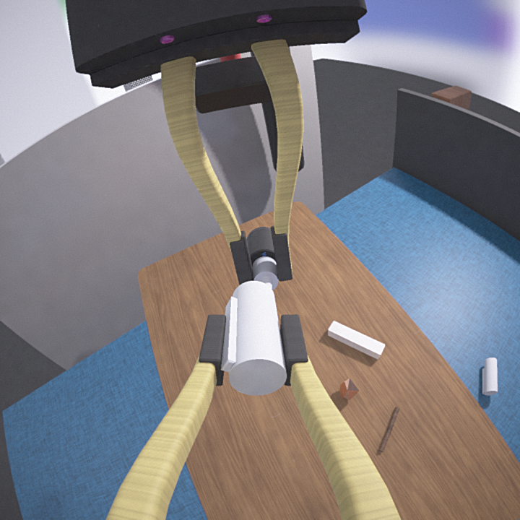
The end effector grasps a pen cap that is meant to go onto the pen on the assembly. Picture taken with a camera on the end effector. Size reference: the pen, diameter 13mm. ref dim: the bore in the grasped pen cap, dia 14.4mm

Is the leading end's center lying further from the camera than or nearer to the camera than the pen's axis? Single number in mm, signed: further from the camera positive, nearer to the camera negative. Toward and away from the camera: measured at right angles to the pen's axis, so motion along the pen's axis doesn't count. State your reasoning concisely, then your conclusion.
Leading end at [253, 298], pen at [266, 293]
Gap along the axis ≈ 6.3 mm
Pushed straight on, it lands at [253, 290]
Its miss has a component of 3.2 px nearer to the camera
Scale that way ≈ 1.86 px/mm
Offset = 3.2 / 1.86 = 1.7 mm
So: -1.7
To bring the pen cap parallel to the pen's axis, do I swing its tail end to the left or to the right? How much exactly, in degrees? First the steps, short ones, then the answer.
Leading end at [253, 298]
30 mm back along its center line: [256, 346]
If it were straight, that would be at [253, 346]
The difference has a component of 2.6 px to the right
At about 2.87 px/mm, that's 2.6 / 2.87 = 0.9 mm
Its tail end leans asin(0.9 / 30) = 2° that way, so its leading end points to the left
So: Left, 2°
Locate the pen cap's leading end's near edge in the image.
[252, 280]
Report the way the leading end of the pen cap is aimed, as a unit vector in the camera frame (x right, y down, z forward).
[-0.03, -0.46, 0.89]
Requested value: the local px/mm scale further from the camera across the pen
1.8
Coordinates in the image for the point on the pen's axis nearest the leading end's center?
[267, 301]
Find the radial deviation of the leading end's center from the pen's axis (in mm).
6.2 mm
